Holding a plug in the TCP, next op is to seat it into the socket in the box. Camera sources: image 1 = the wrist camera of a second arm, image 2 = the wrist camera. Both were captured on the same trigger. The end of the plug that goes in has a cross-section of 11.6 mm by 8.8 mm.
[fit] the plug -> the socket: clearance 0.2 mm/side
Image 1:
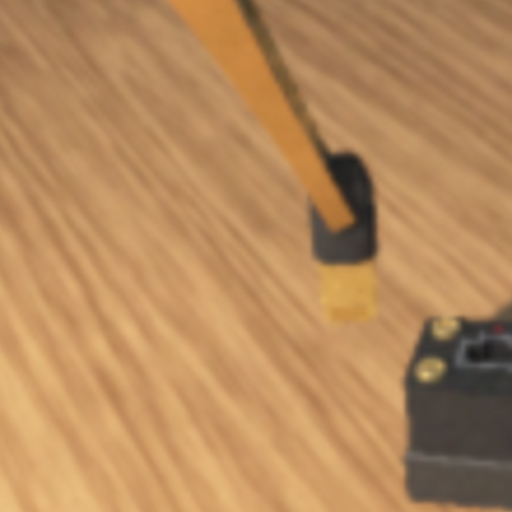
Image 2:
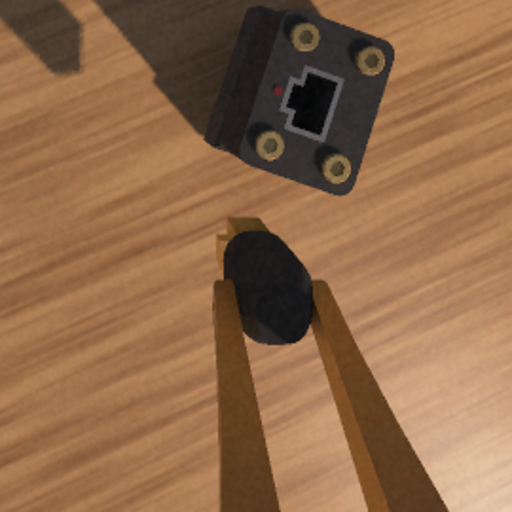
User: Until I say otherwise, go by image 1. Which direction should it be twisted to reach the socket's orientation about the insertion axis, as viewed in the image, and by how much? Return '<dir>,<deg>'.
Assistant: clockwise,19

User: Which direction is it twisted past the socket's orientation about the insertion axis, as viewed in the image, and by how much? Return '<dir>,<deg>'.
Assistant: counterclockwise,19

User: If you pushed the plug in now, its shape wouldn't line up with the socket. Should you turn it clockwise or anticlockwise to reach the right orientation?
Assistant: Turn it clockwise.

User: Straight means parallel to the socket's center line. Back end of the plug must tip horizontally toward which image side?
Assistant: Left

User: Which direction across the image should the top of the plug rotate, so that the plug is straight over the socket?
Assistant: Left

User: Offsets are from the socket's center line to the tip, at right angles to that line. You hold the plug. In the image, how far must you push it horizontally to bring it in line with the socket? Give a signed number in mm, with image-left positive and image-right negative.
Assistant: -30 mm

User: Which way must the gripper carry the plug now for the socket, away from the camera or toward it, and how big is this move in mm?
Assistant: Toward the camera, 14 mm.

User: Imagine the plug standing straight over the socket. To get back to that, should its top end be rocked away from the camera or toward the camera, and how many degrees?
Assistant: Toward the camera, 5 degrees.
